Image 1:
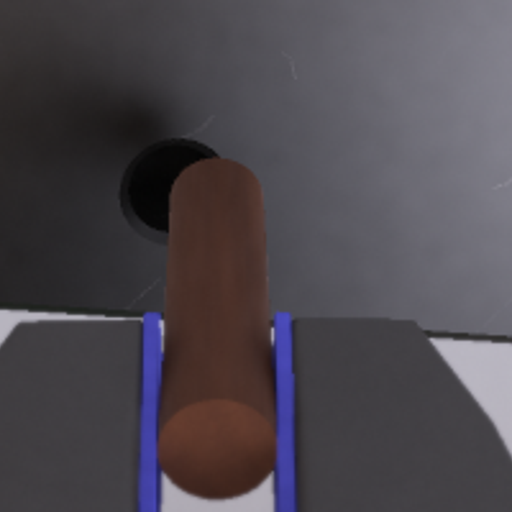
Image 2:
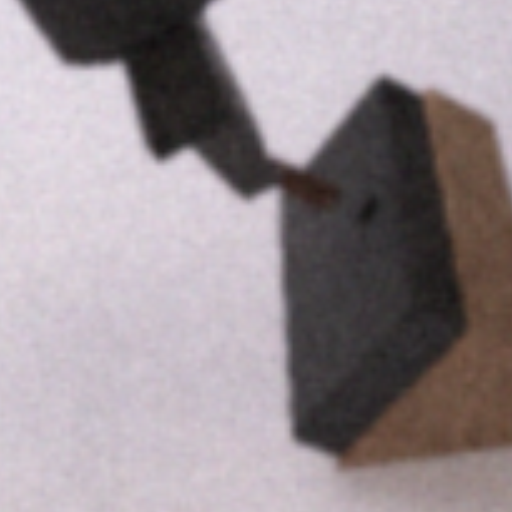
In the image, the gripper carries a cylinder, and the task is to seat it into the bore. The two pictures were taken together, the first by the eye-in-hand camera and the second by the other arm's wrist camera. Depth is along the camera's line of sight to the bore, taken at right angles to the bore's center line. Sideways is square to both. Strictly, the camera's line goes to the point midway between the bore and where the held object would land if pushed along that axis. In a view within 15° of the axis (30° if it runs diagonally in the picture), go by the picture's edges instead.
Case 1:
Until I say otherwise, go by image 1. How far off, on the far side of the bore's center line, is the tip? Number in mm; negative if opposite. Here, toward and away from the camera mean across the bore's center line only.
-1.5

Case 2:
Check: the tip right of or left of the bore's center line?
right

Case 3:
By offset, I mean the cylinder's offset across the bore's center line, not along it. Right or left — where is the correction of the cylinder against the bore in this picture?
Left

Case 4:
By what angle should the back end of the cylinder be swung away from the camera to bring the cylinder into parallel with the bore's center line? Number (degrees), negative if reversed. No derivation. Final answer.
-1

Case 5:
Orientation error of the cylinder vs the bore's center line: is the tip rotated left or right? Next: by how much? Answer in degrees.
10° right

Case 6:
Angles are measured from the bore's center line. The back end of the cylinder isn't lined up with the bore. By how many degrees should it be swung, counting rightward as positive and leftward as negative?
+10°
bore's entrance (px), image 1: x=176, y=192
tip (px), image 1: x=216, y=200
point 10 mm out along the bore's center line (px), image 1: x=195, y=239
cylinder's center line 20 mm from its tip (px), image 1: x=217, y=337
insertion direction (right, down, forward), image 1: [-0.18, -0.39, 0.90]
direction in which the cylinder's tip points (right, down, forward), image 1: [-0.02, -0.47, 0.88]
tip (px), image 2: x=330, y=198
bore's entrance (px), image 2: x=367, y=209
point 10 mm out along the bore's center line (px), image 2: x=331, y=192
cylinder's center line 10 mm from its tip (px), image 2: x=298, y=183
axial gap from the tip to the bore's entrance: 8.5 mm
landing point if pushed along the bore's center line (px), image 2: x=360, y=212
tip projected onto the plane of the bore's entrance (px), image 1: x=199, y=162
